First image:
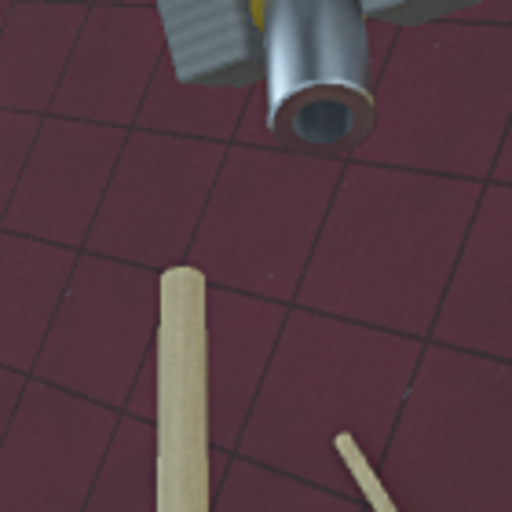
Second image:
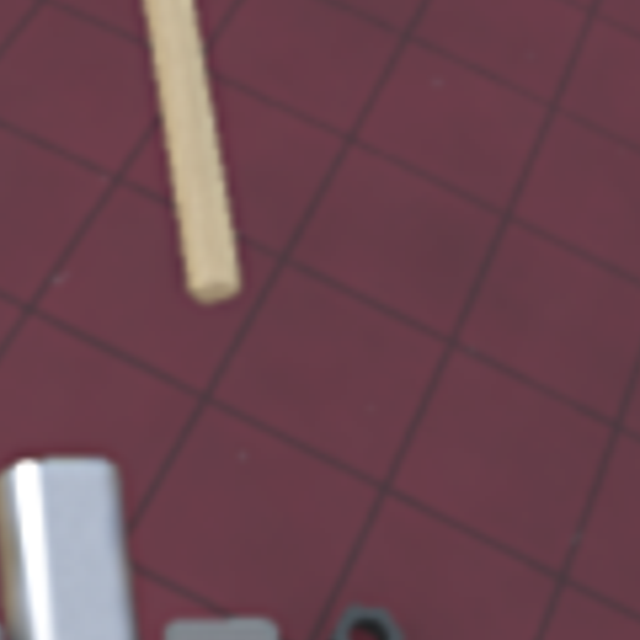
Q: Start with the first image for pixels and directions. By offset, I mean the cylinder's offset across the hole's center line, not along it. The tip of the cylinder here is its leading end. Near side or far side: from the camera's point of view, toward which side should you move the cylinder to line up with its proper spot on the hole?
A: Near side
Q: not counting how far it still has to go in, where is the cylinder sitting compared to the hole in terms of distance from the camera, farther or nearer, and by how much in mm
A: farther, 7 mm
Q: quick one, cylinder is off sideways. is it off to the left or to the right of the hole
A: to the left
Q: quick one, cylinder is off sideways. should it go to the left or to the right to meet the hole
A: to the right
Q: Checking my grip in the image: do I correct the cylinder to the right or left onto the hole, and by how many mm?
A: Right, 18 mm
